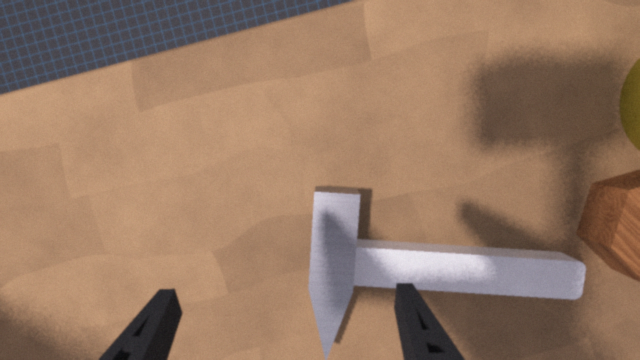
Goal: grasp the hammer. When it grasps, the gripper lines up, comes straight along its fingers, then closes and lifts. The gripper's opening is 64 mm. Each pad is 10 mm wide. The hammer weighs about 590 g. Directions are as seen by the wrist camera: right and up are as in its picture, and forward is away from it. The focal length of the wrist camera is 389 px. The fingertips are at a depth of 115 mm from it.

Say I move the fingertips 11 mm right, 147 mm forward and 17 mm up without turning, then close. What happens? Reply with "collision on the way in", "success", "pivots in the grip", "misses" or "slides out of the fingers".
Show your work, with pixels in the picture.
Open fingertips: [274, 208] and [369, 205]
Their height above the table: 7 mm
Way in: clear.
The fingers overlap it by 26 mm from their tips.
Width at the pads: 28 mm
Once gripped, the pads press on it head-on.
Weight: about 590 g
Center of mass: [342, 257]
The pads can hold that.
Answer: success
